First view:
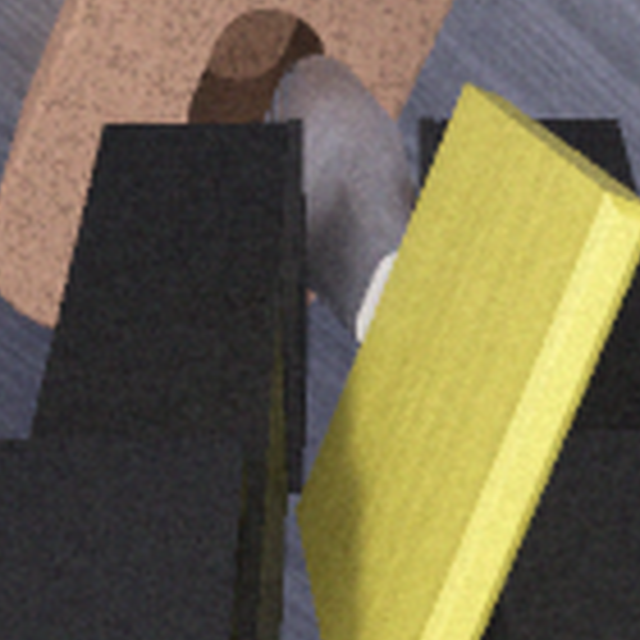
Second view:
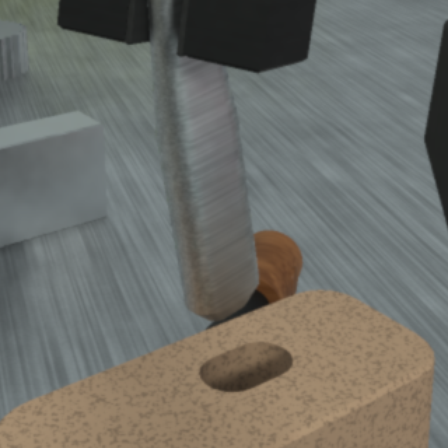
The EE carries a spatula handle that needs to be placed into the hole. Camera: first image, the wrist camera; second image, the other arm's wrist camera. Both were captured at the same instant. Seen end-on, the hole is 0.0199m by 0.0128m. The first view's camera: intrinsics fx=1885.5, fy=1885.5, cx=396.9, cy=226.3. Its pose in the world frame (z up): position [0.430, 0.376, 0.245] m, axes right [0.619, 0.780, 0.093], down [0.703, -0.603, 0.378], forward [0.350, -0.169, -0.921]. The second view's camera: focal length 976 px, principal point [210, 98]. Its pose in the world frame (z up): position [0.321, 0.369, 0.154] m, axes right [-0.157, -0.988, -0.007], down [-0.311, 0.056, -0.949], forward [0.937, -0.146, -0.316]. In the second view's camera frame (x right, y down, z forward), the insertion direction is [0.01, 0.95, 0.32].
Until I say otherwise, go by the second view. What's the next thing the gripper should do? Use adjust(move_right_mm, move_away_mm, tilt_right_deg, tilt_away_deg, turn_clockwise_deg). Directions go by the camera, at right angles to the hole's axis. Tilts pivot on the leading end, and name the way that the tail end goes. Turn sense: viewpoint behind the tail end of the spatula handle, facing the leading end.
adjust(4.3, -2.1, 7, 9, 2)
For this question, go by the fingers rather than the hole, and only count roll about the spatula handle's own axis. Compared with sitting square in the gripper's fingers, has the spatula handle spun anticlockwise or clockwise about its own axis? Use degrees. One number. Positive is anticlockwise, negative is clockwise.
-22
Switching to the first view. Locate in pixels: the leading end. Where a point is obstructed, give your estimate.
[303, 124]
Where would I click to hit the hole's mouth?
[256, 91]
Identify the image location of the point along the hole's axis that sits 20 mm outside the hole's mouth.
[260, 152]
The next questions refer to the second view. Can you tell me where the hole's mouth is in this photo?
[246, 366]
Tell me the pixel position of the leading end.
[224, 307]
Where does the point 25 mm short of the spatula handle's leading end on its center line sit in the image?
[208, 199]
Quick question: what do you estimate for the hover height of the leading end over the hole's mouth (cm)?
1.19 cm
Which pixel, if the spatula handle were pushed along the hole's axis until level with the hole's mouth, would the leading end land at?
[224, 359]
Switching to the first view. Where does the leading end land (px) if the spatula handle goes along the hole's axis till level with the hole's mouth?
[298, 89]
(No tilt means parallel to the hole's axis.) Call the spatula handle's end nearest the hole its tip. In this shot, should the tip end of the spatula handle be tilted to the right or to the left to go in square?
It should be tilted to the right.
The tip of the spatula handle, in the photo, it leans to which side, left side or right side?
left
